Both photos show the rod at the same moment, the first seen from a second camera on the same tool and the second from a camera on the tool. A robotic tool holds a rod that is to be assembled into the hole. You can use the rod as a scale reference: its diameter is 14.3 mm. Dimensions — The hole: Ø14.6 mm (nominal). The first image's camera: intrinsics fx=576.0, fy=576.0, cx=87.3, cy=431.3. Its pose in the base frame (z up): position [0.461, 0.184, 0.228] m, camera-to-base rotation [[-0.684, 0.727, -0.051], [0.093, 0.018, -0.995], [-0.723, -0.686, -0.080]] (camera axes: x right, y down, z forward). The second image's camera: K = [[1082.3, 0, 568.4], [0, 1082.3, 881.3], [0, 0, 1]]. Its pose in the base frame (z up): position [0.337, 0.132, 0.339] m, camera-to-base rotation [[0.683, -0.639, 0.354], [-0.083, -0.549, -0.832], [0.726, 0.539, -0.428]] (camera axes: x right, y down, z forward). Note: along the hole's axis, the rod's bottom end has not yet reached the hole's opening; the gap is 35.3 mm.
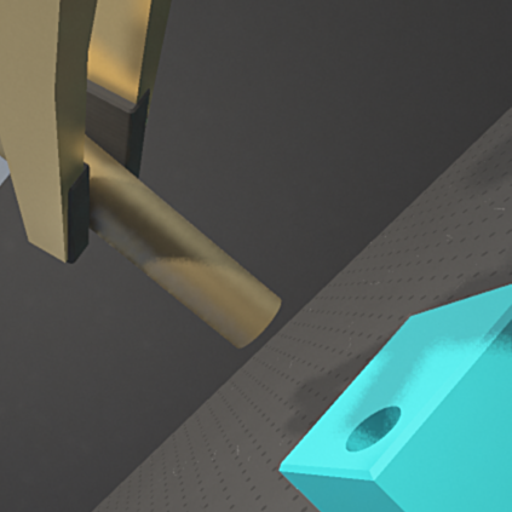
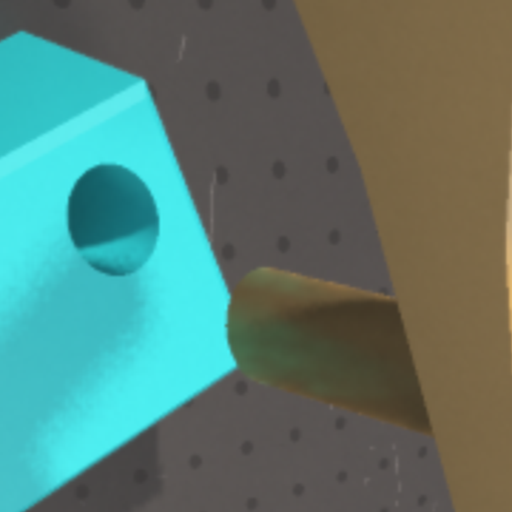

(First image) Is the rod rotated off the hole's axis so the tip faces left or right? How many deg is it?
5° right
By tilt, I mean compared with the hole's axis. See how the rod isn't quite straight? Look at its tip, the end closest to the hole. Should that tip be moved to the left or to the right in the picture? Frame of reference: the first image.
Left
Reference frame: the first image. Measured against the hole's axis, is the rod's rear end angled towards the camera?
yes
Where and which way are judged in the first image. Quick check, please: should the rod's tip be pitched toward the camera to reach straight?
Yes
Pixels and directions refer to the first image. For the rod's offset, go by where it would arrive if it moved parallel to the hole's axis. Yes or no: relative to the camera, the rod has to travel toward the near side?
Yes
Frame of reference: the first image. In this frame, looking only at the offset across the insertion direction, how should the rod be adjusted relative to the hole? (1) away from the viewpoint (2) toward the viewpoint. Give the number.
2
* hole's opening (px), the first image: (372, 429)
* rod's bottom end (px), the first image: (257, 323)
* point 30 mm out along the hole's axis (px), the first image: (281, 337)
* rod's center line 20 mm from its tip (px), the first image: (191, 268)
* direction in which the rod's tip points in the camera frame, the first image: [0.79, 0.59, 0.16]
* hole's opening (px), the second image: (114, 221)
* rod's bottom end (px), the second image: (268, 327)
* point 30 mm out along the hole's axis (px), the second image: (235, 283)
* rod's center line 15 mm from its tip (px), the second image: (346, 349)
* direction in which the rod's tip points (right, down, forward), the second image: [-0.80, -0.41, 0.44]
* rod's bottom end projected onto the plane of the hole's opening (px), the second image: (125, 252)
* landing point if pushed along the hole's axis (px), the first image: (362, 428)
